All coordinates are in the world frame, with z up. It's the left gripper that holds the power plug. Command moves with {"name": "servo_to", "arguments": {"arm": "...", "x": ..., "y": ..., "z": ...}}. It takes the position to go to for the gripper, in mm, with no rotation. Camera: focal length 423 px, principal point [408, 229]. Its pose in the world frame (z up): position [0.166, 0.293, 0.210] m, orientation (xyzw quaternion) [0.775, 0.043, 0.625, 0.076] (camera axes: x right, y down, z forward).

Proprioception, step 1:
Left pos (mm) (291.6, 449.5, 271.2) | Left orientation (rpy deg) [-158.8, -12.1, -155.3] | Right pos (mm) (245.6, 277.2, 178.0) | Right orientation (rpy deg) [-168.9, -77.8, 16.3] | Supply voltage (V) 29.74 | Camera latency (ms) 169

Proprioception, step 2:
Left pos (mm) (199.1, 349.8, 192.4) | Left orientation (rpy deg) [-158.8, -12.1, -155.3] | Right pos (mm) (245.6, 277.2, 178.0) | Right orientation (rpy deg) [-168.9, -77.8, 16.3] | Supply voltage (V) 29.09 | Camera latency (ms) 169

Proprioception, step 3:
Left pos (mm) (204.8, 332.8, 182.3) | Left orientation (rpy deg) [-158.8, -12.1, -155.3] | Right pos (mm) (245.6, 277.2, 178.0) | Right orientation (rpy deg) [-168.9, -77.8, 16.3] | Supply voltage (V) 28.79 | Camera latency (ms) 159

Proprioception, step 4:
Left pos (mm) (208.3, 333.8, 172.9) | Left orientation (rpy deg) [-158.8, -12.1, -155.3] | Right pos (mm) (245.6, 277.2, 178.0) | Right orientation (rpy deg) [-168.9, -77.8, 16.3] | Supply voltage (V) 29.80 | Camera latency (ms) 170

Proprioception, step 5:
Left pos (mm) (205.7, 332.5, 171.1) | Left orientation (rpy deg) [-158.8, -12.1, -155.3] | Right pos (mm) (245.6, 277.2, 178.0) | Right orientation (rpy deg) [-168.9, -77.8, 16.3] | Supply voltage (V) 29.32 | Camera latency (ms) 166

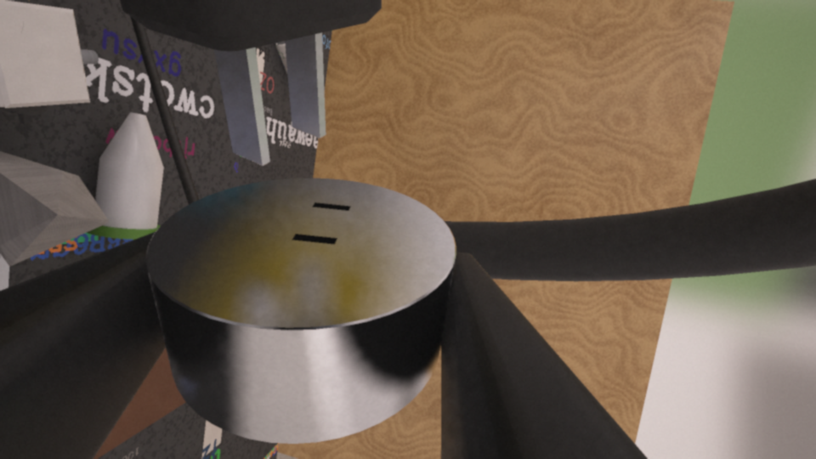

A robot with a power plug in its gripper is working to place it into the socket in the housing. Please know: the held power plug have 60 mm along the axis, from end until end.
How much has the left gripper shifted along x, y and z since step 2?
(6.6, -17.3, -21.3)
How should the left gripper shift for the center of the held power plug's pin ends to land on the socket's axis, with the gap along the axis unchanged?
{"name": "servo_to", "arguments": {"arm": "left", "x": 206.6, "y": 332.7, "z": 178.0}}
